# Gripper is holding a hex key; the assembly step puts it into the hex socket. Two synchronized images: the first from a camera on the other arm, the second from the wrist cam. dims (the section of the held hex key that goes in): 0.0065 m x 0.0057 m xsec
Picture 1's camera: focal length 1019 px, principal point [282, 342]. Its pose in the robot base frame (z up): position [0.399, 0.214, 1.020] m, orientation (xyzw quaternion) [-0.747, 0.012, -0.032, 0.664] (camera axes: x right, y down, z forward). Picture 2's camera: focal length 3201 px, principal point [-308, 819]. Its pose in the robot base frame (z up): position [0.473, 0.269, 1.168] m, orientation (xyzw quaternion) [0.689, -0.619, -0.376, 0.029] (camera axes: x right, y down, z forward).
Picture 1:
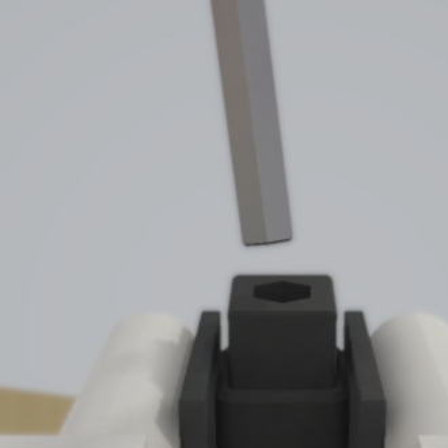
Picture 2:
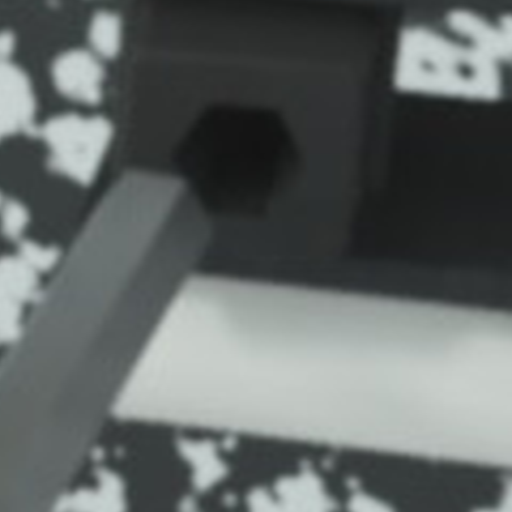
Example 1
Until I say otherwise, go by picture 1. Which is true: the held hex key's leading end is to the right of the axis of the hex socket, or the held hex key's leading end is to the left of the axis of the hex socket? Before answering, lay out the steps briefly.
Tip at [268, 243], hex socket at [282, 291]
Gap along the axis ≈ 4.4 mm
Pushed straight in, it lands at [268, 280]
Its miss has a component of 13.5 px left
Scale that way ≈ 9.02 px/mm
Offset = 13.5 / 9.02 = 1.5 mm
=> left

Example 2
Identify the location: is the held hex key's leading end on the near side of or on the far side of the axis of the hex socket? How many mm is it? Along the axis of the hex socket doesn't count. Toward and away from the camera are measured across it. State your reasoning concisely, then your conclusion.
Picture 1: tip at [268, 243], hex socket at [282, 291]
Picture 2: tip at [157, 216], hex socket at [238, 161]
Let g be the gap along the axis, d the offset away from picture 1's camera, and s the offset to the right in picture 1
s ≈ -1.5 mm
In picture 1 it looks 5.4 mm out along the axis: 0.94 g + 0.34 d = 5.4
In picture 2 it looks -3.6 mm across the axis (right is positive): -0.99 d - 0.11 s = -3.6
Solving: g = 4.4 mm, d = 3.8 mm
=> far side, 3.8 mm

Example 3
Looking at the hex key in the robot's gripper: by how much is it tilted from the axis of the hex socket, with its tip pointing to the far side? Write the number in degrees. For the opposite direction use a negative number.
-12
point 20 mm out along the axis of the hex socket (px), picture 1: [282, 106]
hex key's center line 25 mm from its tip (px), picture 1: [239, 9]
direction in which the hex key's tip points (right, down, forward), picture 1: [0.12, 0.97, 0.19]
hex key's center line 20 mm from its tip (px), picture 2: [28, 430]
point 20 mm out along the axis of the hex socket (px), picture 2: [201, 336]
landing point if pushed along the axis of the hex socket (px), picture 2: [166, 181]
